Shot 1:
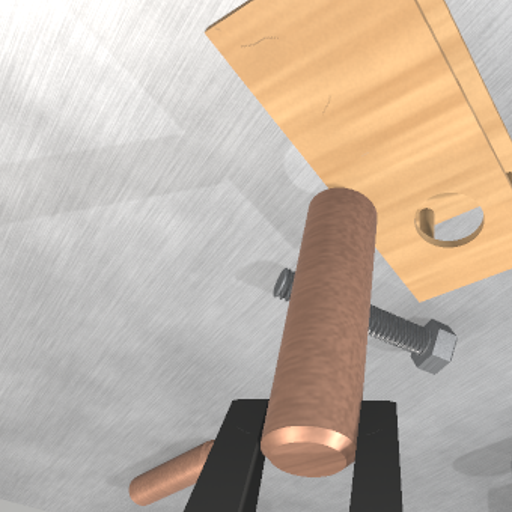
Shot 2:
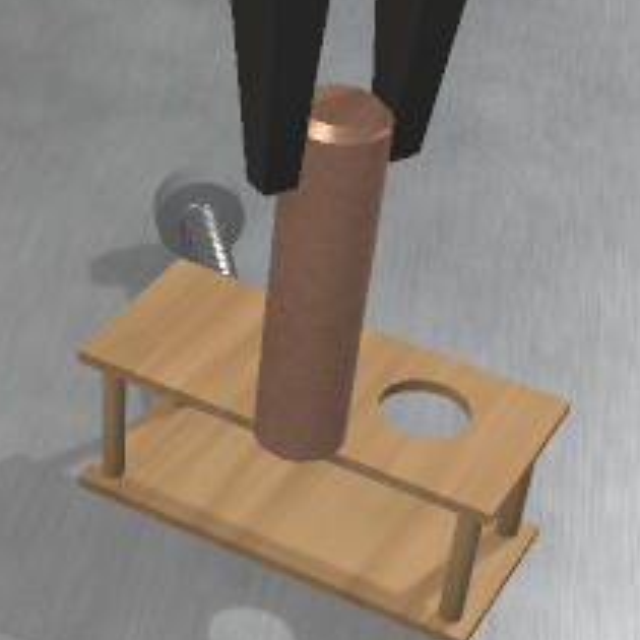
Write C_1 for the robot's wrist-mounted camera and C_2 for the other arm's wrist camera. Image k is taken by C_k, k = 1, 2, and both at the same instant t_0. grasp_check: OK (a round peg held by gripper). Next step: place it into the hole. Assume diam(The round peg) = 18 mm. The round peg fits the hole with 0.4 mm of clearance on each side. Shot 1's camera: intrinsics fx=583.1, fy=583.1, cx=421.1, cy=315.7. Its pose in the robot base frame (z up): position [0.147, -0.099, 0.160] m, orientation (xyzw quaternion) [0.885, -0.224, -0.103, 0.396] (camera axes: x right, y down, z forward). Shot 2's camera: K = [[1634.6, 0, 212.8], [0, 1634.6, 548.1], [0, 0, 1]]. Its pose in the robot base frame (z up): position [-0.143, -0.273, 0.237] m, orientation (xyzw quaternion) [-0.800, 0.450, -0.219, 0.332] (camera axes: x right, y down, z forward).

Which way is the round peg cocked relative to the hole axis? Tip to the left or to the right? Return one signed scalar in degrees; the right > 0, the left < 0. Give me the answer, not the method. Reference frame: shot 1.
-0.2
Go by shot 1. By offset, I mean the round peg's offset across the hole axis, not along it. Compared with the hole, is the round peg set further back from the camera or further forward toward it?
Further forward
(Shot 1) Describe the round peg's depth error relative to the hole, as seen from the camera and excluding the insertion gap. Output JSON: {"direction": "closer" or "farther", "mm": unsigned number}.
{"direction": "closer", "mm": 2}
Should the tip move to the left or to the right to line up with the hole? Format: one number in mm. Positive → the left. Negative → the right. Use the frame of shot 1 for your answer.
-28
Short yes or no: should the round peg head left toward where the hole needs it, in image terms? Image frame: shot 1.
No
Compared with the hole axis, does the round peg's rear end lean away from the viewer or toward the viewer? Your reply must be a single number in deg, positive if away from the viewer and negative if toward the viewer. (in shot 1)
1.0
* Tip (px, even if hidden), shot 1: [343, 210]
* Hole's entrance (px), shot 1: [449, 221]
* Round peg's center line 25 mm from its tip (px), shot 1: [333, 279]
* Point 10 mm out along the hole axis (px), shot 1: [450, 246]
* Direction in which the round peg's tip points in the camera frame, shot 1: [0.00, -0.76, 0.65]
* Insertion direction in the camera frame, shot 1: [0.00, -0.75, 0.67]
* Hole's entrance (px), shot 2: [424, 408]
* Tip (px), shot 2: [298, 438]
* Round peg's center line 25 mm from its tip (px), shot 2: [311, 334]
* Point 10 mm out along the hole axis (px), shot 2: [431, 368]
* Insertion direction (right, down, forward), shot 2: [-0.05, 0.73, 0.68]
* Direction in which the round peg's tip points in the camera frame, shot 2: [-0.06, 0.72, 0.69]
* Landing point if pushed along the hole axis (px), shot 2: [298, 439]
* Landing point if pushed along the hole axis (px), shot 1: [343, 210]
